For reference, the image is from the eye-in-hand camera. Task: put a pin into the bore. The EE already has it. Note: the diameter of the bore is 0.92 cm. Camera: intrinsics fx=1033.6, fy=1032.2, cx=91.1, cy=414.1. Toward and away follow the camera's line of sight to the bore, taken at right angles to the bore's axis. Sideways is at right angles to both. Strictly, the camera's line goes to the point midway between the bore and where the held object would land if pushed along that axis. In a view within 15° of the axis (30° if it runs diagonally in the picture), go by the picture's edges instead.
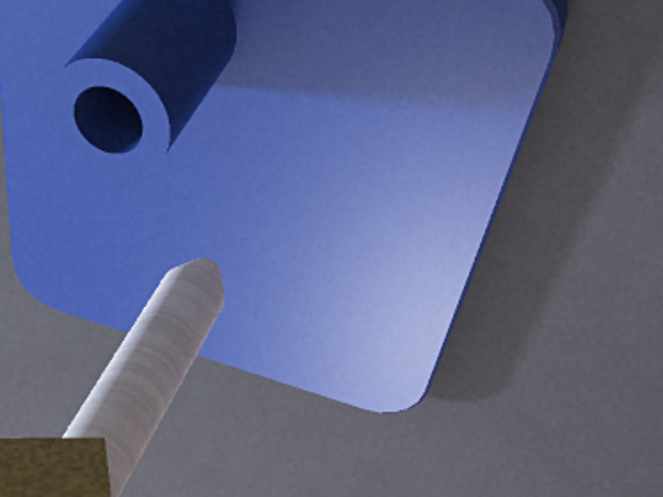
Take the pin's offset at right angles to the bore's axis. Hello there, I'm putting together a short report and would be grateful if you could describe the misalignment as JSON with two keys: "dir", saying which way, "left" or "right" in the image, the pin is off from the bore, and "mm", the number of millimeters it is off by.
{"dir": "right", "mm": 20.4}
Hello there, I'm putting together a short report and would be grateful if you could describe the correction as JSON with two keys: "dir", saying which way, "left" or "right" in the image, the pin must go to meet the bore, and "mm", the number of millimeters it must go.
{"dir": "left", "mm": 20.4}
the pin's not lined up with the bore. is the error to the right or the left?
to the right
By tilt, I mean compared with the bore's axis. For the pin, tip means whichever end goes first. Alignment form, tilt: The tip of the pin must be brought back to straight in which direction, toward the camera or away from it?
The tip must be brought back 4° toward the camera.
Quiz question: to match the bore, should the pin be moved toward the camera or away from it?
Toward it
